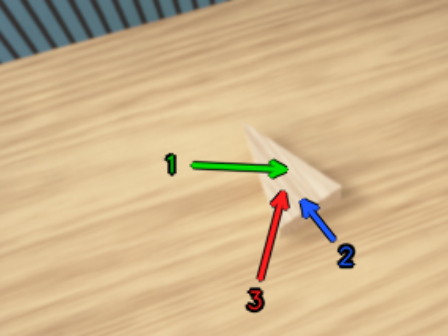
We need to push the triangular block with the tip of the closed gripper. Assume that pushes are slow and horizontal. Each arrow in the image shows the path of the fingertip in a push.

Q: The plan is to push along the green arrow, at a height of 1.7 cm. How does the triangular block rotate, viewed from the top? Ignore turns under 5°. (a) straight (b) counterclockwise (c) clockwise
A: c
